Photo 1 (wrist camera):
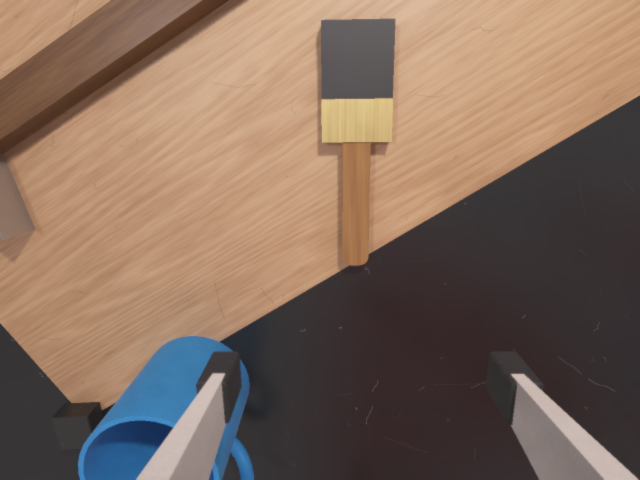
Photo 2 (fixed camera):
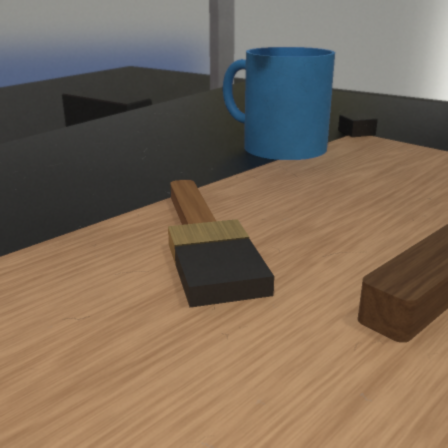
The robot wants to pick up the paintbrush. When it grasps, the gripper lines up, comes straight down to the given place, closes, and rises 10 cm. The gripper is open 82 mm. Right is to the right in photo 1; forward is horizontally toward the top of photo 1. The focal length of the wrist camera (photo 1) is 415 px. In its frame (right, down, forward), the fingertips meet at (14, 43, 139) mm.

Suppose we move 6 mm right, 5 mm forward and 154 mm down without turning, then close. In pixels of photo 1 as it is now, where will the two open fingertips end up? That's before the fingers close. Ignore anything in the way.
(295, 239) and (414, 238)

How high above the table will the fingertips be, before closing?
8 mm

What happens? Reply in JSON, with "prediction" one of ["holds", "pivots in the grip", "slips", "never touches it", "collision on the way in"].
{"prediction": "holds"}
